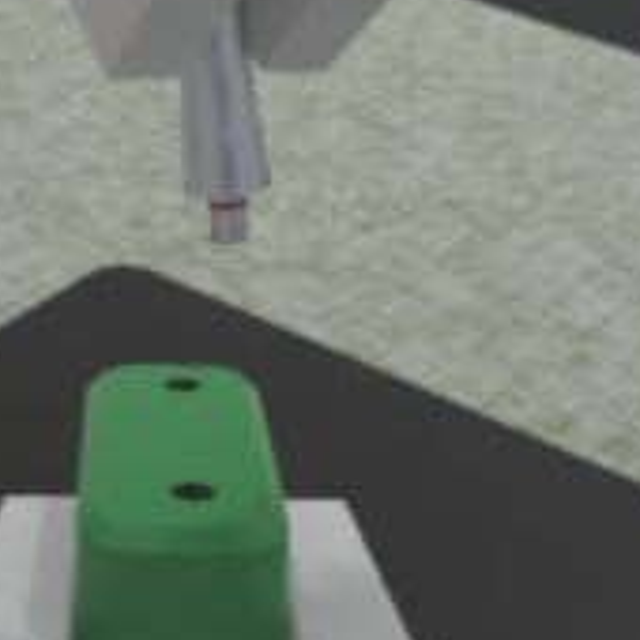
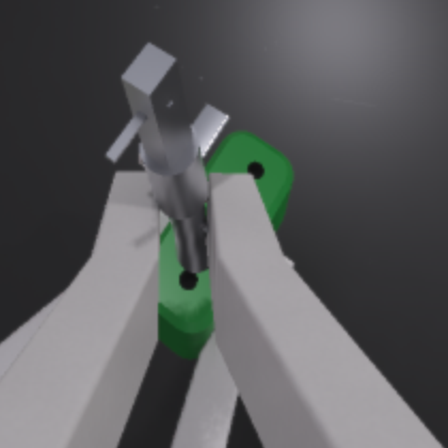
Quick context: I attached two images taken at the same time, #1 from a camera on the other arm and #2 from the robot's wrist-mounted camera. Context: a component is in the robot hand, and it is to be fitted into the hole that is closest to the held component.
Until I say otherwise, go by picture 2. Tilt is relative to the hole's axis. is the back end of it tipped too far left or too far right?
left
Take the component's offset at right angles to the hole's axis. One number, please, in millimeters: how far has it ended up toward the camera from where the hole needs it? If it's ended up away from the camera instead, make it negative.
+2.8 mm
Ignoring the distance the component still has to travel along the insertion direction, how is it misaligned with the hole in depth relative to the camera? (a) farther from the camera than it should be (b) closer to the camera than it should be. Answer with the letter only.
b
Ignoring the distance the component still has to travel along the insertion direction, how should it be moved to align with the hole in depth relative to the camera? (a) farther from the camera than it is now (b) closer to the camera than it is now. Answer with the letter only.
a
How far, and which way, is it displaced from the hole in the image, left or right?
2.2 mm right
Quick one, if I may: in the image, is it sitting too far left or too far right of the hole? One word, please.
right
